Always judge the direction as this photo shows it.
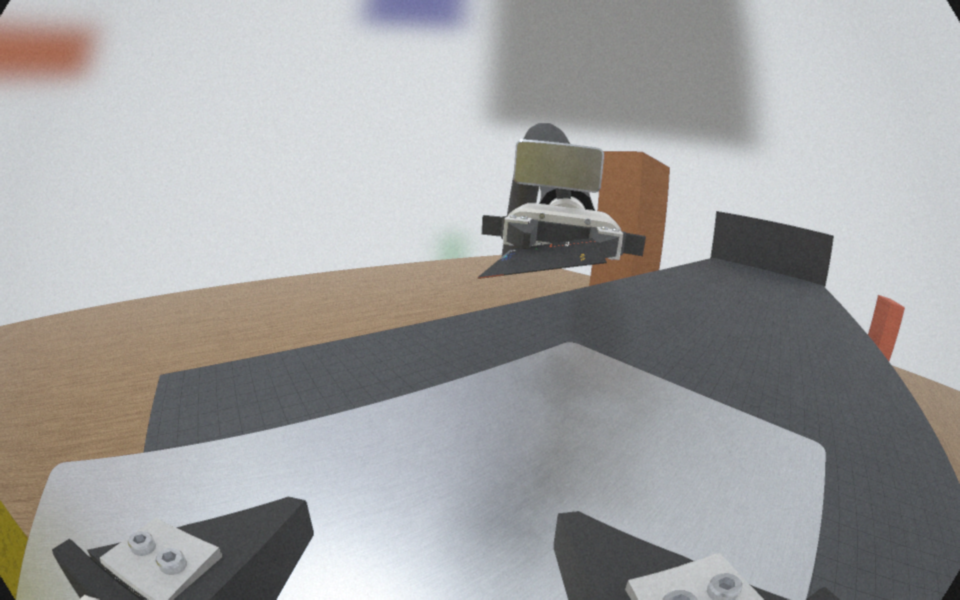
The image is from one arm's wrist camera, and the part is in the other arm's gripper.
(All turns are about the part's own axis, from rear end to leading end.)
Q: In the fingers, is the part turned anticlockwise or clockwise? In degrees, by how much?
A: anticlockwise, 15 degrees
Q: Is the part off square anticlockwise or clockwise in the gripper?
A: anticlockwise
